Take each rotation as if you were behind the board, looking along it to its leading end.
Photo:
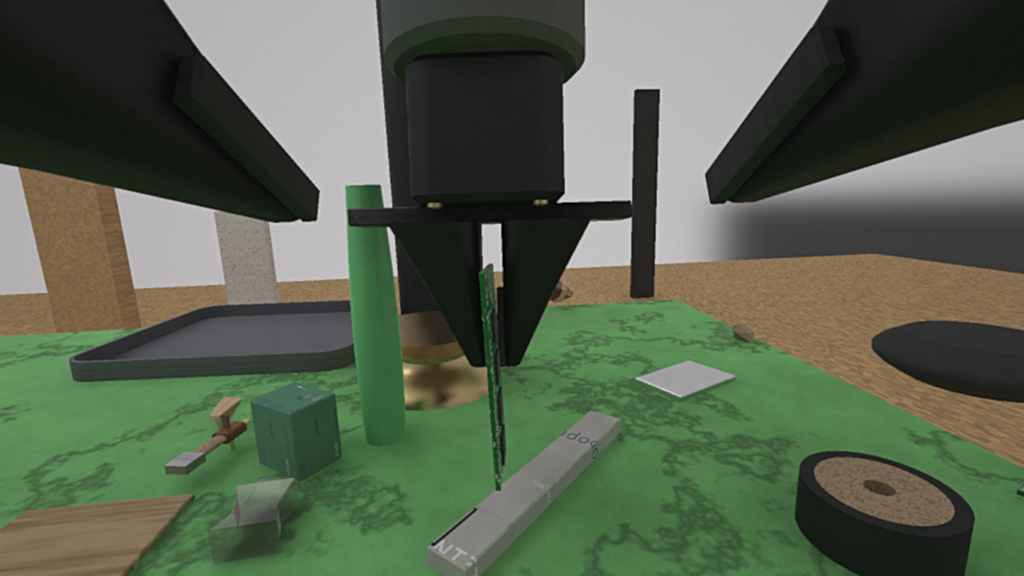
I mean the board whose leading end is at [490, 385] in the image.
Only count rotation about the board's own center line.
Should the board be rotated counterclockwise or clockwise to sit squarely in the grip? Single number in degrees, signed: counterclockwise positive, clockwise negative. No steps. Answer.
2
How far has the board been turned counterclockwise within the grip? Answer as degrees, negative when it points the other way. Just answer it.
-2
